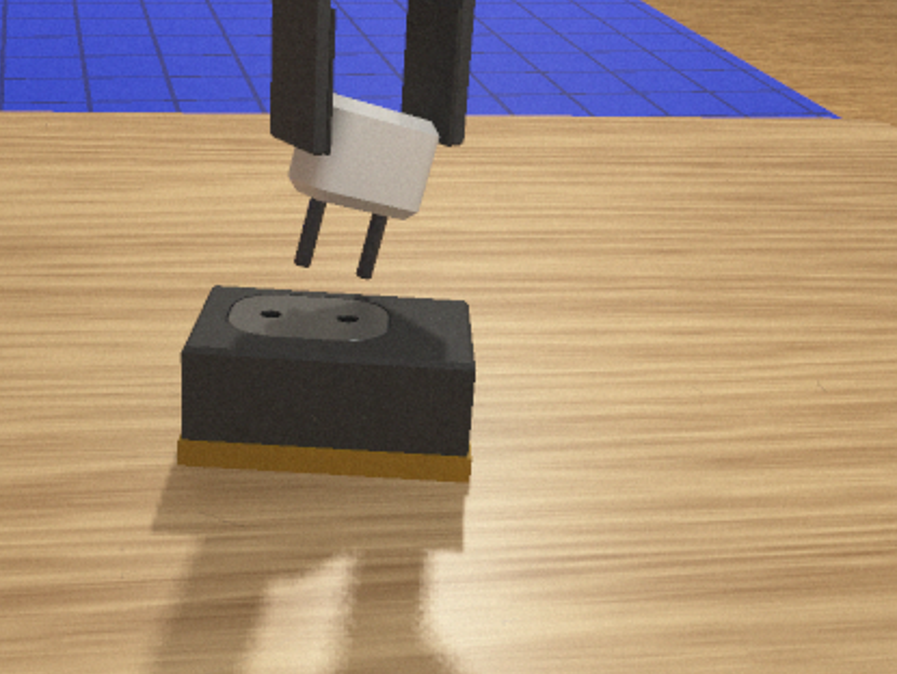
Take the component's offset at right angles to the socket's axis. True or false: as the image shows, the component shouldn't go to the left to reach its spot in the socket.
False
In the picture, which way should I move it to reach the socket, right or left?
left
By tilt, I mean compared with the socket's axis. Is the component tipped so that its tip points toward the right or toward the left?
Its tip points toward the left.
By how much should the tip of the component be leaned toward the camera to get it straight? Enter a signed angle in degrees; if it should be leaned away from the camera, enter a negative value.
-9°
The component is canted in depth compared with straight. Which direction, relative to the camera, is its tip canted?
Toward the camera
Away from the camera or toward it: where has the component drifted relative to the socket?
Away from it
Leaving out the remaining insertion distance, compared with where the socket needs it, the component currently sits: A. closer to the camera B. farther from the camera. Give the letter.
B
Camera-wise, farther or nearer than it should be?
Farther
